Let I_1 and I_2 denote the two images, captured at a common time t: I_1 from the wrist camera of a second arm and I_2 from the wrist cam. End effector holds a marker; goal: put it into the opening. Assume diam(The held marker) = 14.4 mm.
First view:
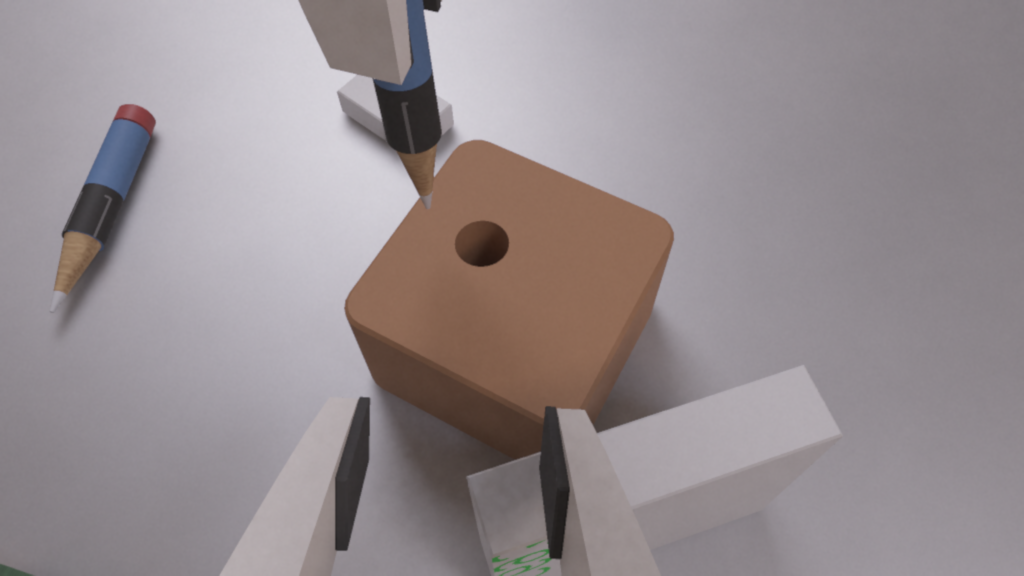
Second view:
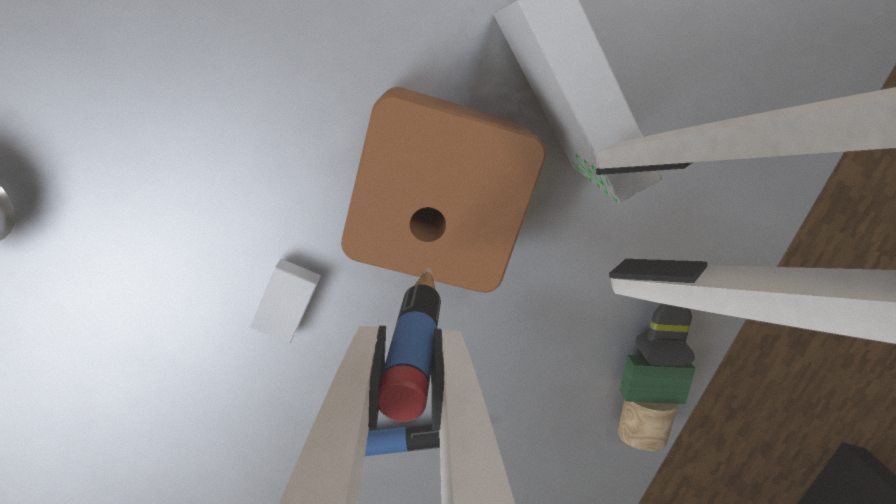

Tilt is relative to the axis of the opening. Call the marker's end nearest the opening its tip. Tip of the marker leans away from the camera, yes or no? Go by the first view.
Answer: No
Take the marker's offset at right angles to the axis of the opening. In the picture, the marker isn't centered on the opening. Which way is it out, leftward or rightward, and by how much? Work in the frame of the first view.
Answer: Leftward, 14.2 mm
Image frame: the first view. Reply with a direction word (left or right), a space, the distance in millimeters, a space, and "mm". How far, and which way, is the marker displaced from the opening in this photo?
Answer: left 14.2 mm
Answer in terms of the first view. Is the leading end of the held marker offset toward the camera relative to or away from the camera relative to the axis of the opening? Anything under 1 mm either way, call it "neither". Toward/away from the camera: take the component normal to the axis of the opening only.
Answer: away
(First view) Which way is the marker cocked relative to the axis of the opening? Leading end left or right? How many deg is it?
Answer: right, 1°
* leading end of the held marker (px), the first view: (427, 207)
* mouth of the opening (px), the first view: (482, 243)
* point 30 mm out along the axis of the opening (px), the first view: (477, 183)
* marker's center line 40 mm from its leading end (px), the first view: (407, 100)
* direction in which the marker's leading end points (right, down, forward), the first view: [0.03, 0.57, 0.82]
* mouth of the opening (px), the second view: (427, 224)
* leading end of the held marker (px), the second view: (428, 268)
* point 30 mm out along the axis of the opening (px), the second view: (428, 248)
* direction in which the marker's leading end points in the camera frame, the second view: [0.06, -0.40, 0.92]
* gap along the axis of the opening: 14.6 mm
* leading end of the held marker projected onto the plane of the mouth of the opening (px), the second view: (428, 256)
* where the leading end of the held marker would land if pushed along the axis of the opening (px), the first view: (432, 234)
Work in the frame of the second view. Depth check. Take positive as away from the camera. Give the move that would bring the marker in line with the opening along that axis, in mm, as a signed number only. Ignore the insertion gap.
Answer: -15.2
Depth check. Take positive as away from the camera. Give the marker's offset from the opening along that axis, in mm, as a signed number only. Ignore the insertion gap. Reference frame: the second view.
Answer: +15.2
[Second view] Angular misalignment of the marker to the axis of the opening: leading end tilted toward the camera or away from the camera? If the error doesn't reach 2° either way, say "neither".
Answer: toward
